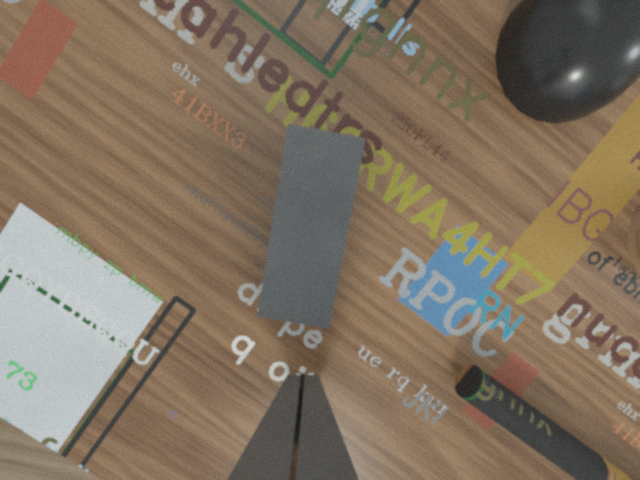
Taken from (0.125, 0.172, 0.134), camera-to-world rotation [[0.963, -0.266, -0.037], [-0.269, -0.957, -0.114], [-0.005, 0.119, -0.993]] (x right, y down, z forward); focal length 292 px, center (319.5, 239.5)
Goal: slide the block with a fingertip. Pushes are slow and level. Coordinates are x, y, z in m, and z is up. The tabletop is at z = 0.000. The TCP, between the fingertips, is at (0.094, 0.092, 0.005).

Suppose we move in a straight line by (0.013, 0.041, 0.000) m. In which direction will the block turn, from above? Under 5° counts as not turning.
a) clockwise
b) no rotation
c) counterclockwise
b

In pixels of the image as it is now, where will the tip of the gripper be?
(305, 297)

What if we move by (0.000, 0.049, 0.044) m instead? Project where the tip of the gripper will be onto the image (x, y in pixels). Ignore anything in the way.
(249, 328)

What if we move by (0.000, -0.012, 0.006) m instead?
(309, 416)

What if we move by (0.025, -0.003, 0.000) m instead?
(356, 378)

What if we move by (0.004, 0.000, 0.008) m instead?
(310, 395)

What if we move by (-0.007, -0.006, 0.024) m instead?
(285, 440)
